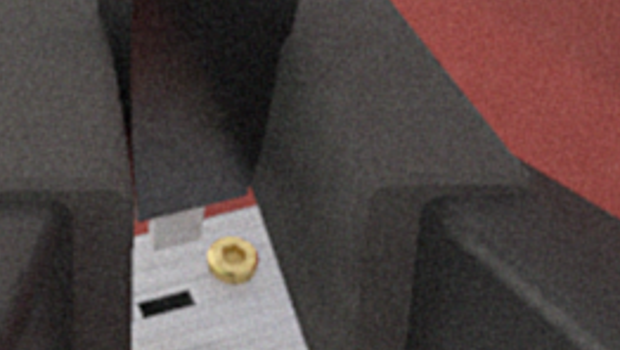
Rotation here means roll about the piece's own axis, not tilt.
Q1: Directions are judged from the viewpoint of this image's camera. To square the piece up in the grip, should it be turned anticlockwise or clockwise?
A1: Clockwise
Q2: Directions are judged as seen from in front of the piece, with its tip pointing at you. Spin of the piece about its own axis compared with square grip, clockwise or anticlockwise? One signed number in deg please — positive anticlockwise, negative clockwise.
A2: -16
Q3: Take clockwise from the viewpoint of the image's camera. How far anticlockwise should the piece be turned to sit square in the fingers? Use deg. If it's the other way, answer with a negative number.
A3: -16
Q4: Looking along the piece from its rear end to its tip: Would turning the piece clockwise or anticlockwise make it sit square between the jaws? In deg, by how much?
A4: Clockwise, 16°
